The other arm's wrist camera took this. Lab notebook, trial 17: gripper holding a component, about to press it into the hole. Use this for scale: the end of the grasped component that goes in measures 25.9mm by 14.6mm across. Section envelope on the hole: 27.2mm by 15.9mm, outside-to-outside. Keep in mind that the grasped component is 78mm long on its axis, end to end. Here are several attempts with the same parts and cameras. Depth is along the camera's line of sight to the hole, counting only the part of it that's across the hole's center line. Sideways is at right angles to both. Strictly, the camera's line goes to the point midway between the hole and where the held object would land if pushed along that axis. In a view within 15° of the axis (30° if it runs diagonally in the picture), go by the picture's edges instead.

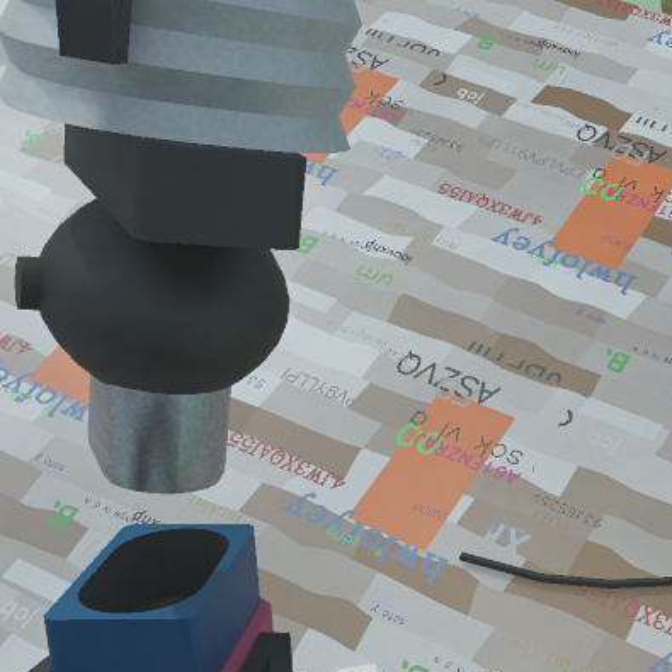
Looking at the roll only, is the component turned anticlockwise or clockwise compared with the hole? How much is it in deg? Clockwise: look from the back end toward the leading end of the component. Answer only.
29 degrees anticlockwise
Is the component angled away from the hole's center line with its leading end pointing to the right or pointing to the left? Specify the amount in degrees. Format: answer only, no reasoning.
8 degrees left
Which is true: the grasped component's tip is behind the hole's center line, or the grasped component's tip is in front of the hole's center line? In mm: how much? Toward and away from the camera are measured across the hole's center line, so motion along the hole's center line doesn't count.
4.3 mm in front
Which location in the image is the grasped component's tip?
[155, 460]

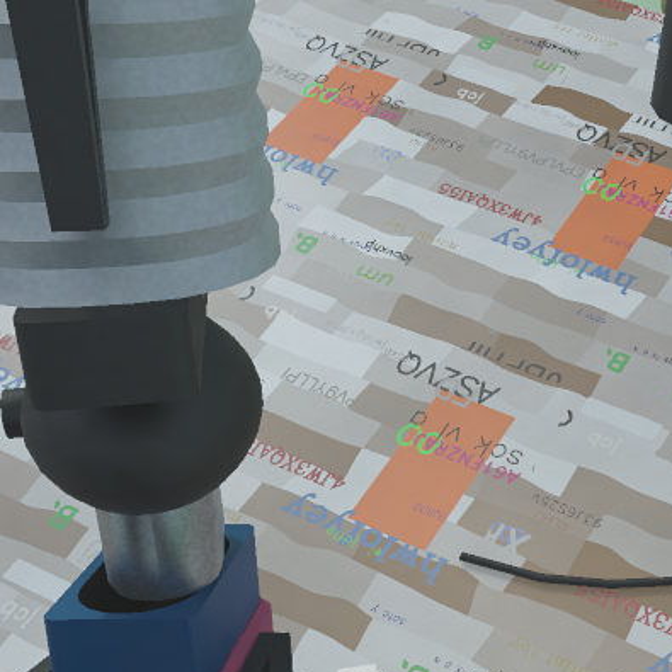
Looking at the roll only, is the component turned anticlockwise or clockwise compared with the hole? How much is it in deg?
14 degrees anticlockwise
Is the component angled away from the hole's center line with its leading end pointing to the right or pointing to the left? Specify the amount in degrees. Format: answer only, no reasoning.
2 degrees right
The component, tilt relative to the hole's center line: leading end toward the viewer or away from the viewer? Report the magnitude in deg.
5 degrees away
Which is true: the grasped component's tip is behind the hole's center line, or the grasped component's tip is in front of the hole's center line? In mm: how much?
1.2 mm behind
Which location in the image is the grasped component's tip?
[169, 553]

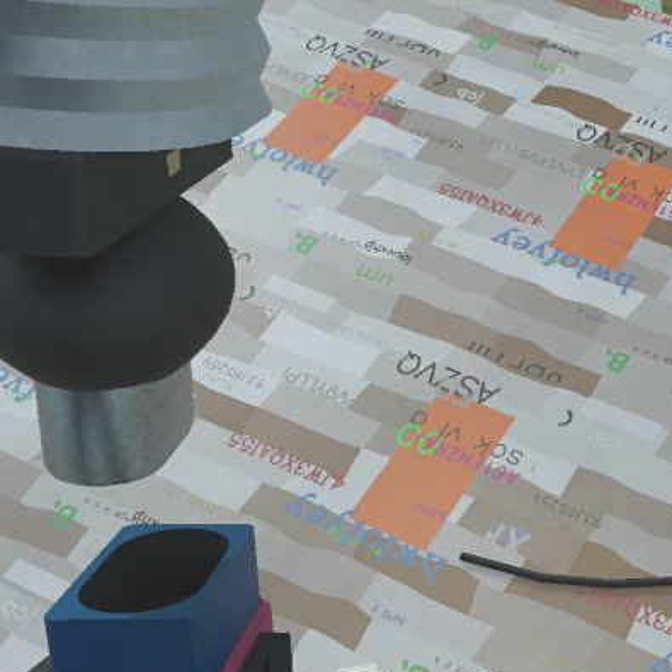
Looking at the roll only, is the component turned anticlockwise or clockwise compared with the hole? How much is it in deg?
1 degree clockwise
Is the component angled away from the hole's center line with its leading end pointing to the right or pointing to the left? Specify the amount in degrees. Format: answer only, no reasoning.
2 degrees left
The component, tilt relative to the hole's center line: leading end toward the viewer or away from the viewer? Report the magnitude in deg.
5 degrees away
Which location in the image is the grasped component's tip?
[122, 445]
